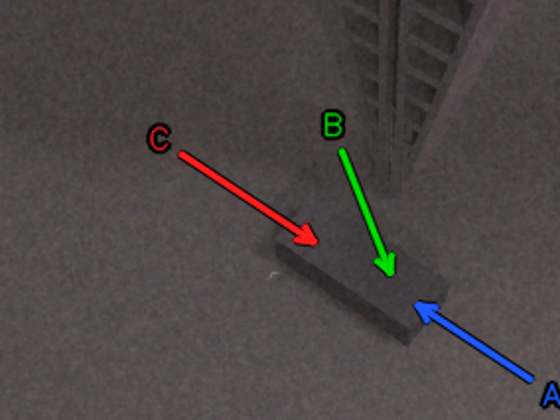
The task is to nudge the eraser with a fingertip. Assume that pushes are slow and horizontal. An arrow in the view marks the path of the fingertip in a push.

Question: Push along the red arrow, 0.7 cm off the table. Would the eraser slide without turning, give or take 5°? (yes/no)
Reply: yes

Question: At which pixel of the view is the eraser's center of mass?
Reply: [360, 269]

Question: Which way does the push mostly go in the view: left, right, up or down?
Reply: right
